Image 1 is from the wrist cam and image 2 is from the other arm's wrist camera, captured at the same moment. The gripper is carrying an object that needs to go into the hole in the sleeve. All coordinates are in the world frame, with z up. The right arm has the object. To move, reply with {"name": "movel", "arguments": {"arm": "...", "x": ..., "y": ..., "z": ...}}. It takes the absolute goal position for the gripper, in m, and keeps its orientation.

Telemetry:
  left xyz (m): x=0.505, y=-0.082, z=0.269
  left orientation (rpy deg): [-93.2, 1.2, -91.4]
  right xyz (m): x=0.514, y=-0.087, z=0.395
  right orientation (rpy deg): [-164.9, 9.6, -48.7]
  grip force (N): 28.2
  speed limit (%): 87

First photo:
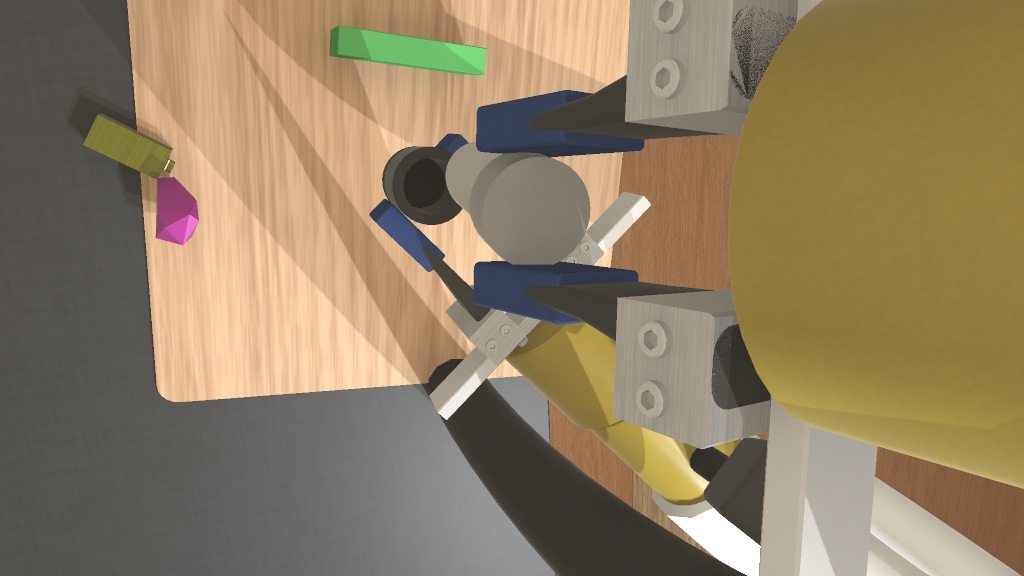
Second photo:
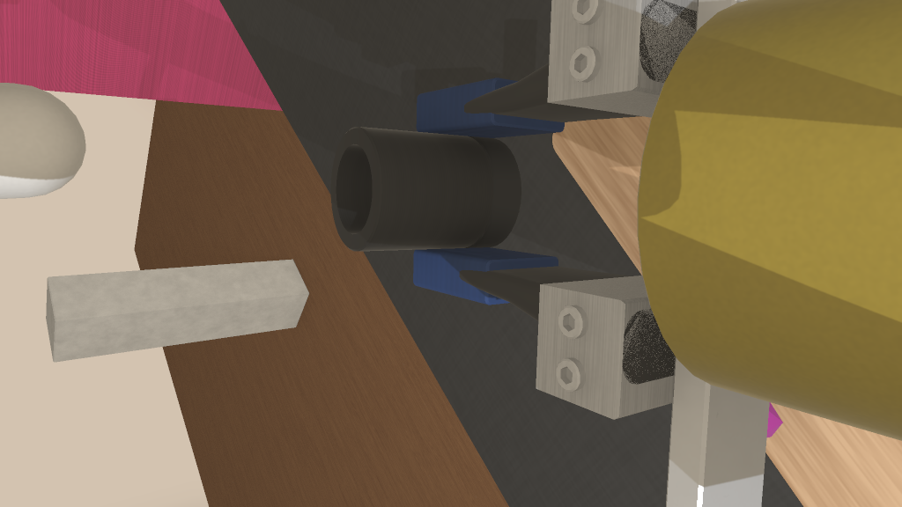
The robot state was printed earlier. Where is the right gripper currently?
x=0.514, y=-0.087, z=0.395
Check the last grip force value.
28.2 N
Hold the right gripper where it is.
{"name": "movel", "arguments": {"arm": "right", "x": 0.514, "y": -0.087, "z": 0.395}}
